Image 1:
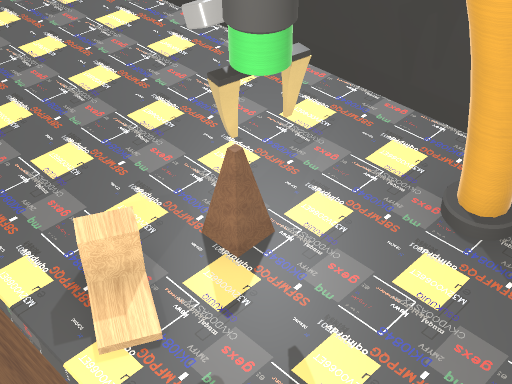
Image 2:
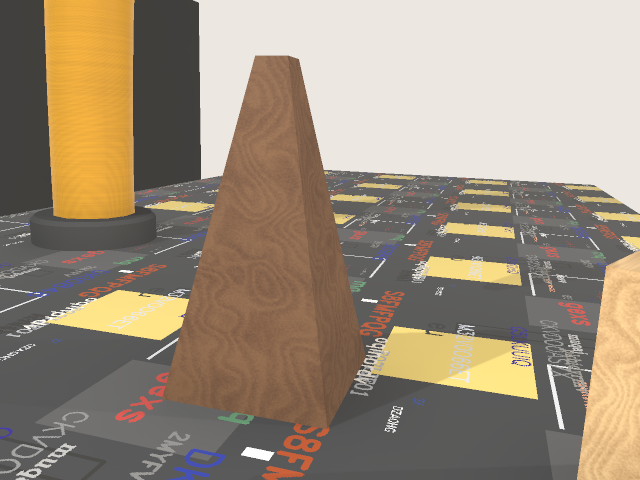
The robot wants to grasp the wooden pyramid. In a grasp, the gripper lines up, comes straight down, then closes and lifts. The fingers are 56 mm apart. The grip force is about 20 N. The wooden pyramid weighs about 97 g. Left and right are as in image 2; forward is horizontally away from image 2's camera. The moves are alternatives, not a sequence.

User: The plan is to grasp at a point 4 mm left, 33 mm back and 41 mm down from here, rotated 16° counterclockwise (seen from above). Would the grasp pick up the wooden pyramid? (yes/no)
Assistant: yes

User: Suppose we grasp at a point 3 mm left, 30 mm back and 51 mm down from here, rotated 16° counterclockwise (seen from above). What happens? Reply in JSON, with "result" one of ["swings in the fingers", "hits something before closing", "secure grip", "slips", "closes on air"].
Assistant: {"result": "secure grip"}

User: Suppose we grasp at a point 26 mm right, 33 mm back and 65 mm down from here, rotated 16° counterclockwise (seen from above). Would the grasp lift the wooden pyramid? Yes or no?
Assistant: No

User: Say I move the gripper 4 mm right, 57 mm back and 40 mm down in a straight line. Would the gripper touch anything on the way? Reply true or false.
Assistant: false

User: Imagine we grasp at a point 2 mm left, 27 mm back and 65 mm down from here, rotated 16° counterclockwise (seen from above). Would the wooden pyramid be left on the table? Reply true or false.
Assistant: false

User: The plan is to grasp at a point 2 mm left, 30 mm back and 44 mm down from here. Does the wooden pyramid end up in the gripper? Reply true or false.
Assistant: true

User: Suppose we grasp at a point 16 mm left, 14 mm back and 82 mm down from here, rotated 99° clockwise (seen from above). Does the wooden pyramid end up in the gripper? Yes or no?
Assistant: No

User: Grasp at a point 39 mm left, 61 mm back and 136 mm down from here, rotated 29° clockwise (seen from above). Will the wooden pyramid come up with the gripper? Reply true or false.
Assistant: false

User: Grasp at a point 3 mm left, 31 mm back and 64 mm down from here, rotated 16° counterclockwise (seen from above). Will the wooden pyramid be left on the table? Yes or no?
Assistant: No

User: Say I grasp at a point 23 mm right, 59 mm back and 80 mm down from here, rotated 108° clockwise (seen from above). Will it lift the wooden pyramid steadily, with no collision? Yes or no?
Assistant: No

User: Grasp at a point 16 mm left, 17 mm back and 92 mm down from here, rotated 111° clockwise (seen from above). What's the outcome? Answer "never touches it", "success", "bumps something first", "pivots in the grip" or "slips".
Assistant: slips

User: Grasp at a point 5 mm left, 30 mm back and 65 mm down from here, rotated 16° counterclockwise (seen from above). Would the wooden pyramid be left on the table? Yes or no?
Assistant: No
